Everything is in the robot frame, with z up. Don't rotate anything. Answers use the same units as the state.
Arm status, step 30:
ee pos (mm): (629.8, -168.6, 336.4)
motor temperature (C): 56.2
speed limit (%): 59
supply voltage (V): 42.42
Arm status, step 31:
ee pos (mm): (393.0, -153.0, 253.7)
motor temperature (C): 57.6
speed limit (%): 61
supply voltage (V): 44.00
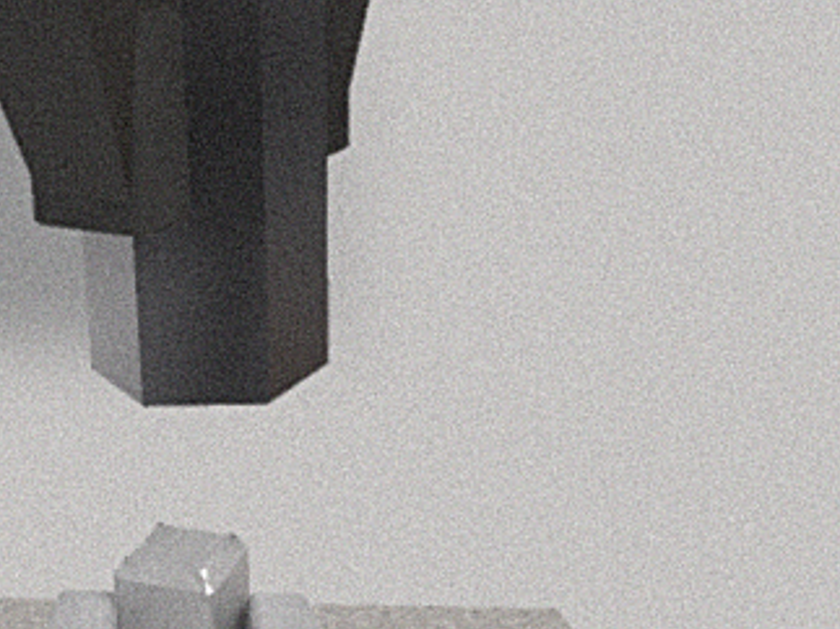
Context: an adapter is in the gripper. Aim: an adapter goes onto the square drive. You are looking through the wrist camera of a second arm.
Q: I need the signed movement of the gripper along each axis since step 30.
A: (-236.8, 15.6, -82.7)

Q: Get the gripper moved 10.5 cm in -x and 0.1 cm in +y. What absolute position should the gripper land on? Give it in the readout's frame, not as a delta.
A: (288.0, -152.0, 253.7)
